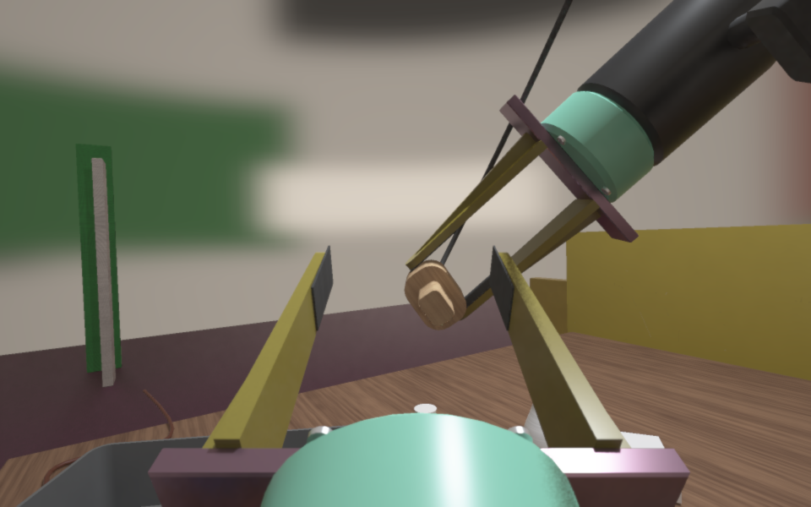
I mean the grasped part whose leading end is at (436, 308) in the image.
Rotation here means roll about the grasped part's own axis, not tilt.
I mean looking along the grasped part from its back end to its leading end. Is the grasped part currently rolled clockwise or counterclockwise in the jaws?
Counterclockwise
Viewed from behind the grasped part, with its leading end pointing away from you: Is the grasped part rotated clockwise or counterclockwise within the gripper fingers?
Counterclockwise
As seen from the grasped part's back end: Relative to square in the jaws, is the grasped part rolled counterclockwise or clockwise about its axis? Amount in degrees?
Counterclockwise, 7°
